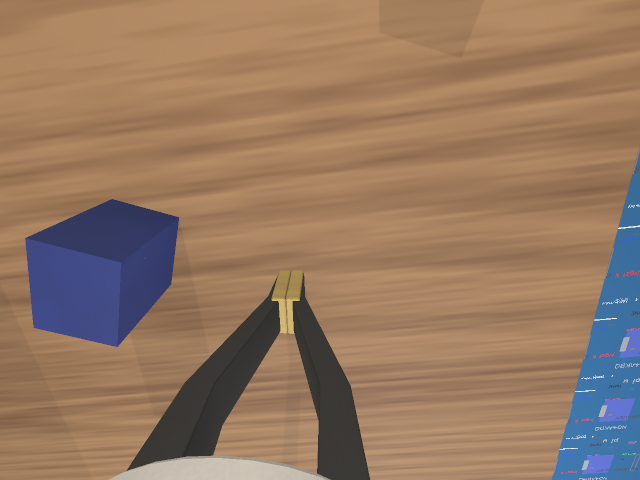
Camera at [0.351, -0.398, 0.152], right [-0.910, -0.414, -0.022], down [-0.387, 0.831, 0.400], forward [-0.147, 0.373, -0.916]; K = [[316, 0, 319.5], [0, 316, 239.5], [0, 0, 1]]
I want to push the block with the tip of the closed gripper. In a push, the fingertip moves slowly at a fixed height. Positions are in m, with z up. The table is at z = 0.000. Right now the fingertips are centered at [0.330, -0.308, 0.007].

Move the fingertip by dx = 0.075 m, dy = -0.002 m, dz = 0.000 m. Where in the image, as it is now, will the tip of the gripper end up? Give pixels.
[154, 227]

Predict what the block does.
It slides, and turns counterclockwise by about 30° (seen from above).
